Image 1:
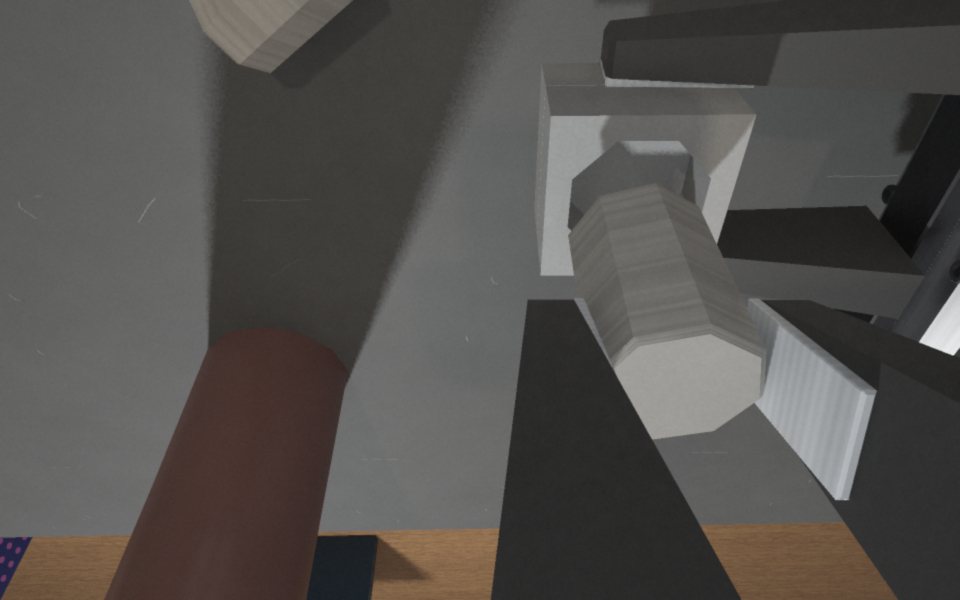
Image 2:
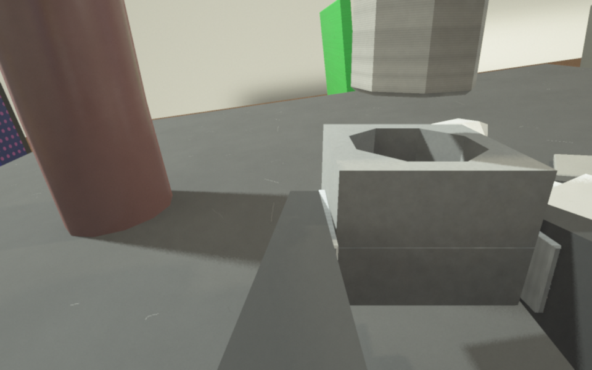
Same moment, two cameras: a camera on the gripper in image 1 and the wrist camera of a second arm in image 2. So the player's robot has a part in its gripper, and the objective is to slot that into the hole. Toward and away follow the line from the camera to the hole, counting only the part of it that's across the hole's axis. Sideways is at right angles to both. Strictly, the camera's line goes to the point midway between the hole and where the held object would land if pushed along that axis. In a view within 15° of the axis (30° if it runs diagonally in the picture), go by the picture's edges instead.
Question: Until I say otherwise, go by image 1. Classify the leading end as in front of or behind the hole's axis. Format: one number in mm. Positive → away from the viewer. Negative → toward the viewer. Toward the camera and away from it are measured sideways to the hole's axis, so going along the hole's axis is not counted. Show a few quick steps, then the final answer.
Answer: Image 1: leading end at [634, 239], hole at [636, 203]
Image 2: leading end at [411, 90], hole at [414, 142]
Let g be the gap along the axis, d the offset away from image 1's camera, and s the offset to the right in image 1
s ≈ -2.5 mm
In image 1 it looks 5.9 mm out along the axis: 0.55 g + 0.83 d + 0.02 s = 5.9
In image 2 it looks 10.5 mm out along the axis: 0.97 g - 0.17 d - 0.18 s = 10.5
Solving: g = 10.4 mm, d = 0.3 mm
So: 0.3

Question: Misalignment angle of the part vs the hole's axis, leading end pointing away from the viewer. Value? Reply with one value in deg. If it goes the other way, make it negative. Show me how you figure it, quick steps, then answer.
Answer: If it were straight, the part would be seen about 37° from end-on
It's seen about 38° from end-on
Its rear end leans 38 - 37 = 1° away from the viewer, so its leading end points toward the viewer
So: -1

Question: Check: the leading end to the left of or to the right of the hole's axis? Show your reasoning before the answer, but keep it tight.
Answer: Leading end at [634, 239], hole at [636, 203]
Gap along the axis ≈ 10.4 mm
Pushed straight in, it lands at [624, 209]
Its miss has a component of 13.3 px to the left
Scale that way ≈ 5.32 px/mm
Offset = 13.3 / 5.32 = 2.5 mm
So: Left
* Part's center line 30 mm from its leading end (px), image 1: [670, 362]
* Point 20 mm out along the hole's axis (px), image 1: [658, 265]
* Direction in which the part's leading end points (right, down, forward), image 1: [0.03, -0.67, 0.74]
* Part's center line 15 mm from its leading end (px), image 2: [419, 8]
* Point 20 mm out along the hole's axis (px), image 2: [427, 39]
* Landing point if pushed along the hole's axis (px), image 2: [405, 139]
